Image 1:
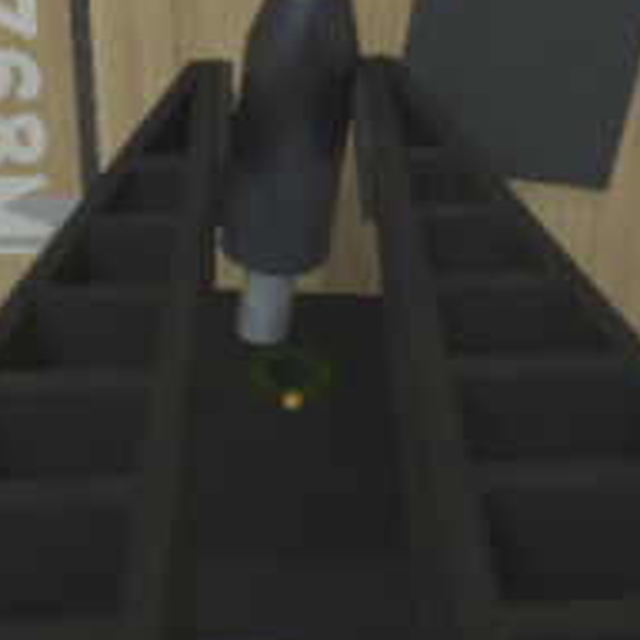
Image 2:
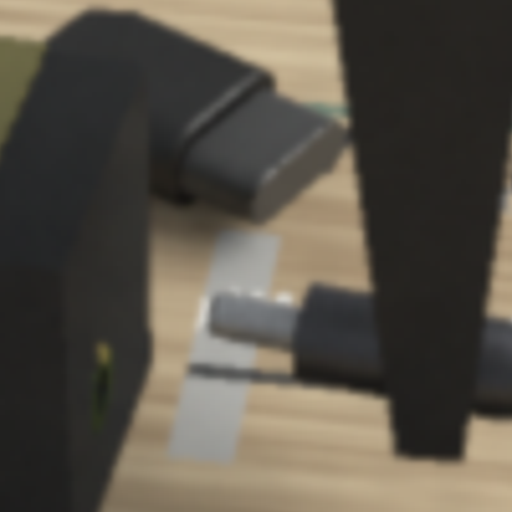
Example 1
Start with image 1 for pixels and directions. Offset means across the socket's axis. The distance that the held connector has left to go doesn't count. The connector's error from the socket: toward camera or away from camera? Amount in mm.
Toward camera, 10.6 mm.
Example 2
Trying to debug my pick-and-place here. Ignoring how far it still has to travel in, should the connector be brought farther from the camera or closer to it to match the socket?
Farther
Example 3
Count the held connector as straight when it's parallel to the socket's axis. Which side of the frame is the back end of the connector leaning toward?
Right
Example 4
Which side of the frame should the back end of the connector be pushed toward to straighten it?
Left
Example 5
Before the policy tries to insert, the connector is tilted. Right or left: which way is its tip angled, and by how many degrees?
Left, 4 degrees
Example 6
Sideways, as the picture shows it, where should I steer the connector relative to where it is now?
Further right
